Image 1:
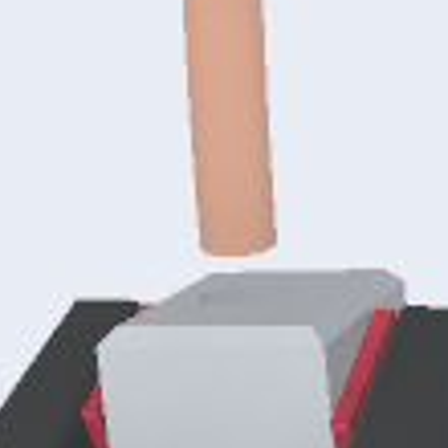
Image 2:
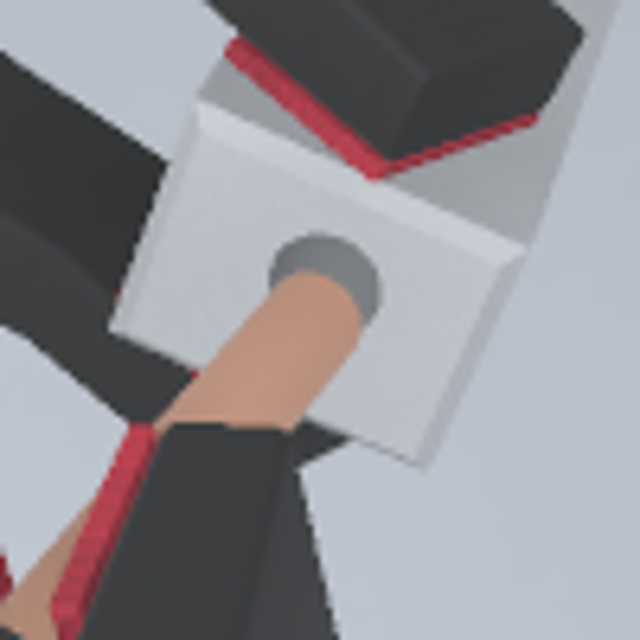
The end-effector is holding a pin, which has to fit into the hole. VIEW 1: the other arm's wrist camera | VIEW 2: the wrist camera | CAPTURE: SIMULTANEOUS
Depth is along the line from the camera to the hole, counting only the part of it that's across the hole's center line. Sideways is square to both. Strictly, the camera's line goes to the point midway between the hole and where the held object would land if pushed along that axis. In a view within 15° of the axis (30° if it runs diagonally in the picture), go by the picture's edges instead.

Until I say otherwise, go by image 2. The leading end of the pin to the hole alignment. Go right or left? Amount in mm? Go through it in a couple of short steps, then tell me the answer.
Tip at [315, 318], hole at [325, 286]
Gap along the axis ≈ 4.9 mm
Pushed straight in, it lands at [330, 287]
Its miss has a component of 5.0 px right
Scale that way ≈ 13.08 px/mm
Offset = 5.0 / 13.08 = 0.4 mm
Final answer: left, 0.4 mm
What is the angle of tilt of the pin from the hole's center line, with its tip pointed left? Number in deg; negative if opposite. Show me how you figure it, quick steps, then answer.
Tip at [315, 318]
10 mm back along its center line: [261, 382]
If it were straight, that would be at [283, 385]
The difference has a component of 20.6 px left
At about 13.99 px/mm, that's 20.6 / 13.99 = 1.5 mm
Its tail end leans asin(1.5 / 10) = 9° that way, so its tip points right
Final answer: -9
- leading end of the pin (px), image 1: [238, 243]
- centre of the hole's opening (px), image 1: [243, 294]
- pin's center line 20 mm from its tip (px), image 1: [224, 39]
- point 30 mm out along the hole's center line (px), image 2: [223, 498]
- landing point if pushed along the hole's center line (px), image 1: [243, 294]
